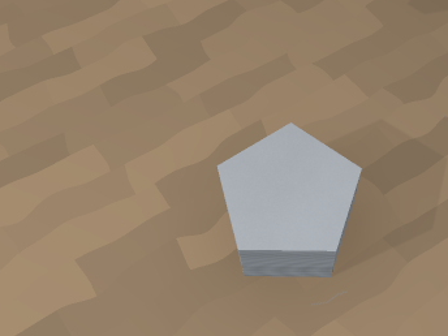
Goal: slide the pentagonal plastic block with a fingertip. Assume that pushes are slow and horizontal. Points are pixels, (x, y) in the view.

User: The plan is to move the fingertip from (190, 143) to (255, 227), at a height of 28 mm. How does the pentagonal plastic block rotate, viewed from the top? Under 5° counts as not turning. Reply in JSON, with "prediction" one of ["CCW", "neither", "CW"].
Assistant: {"prediction": "CCW"}
